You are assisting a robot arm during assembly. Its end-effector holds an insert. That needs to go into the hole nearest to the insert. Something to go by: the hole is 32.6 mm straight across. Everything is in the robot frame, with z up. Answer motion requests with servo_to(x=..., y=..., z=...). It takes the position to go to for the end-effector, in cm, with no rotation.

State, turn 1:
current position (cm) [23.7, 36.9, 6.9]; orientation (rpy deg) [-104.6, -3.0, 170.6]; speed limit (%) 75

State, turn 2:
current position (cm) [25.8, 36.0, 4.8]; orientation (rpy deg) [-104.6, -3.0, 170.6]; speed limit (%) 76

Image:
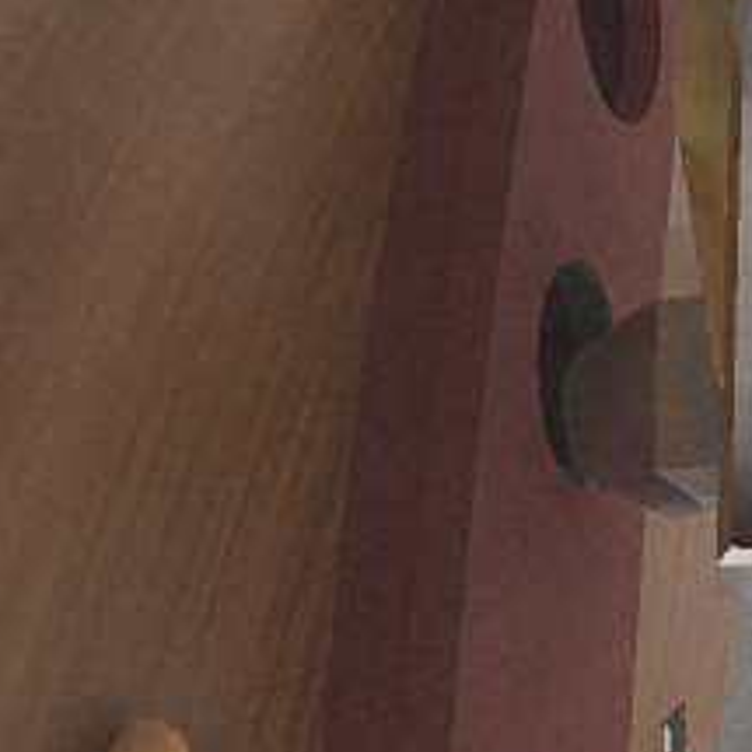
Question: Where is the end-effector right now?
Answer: [25.8, 36.0, 4.8]

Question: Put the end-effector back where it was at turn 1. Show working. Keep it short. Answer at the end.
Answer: Now at [25.8, 36.0, 4.8]
Move by [-2.1, 0.9, 2.1]
x: 25.8 - 2.1 = 23.7
y: 36.0 + 0.9 = 36.9
z: 4.8 + 2.1 = 6.9
=> servo_to(x=23.7, y=36.9, z=6.9)

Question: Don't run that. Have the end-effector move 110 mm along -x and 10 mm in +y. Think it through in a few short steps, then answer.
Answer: Now at [25.8, 36.0, 4.8]
Move by [-11.0, 1.0, 0.0]
x: 25.8 - 11.0 = 14.8
y: 36.0 + 1.0 = 37.0
z: 4.8 + 0.0 = 4.8
=> servo_to(x=14.8, y=37.0, z=4.8)
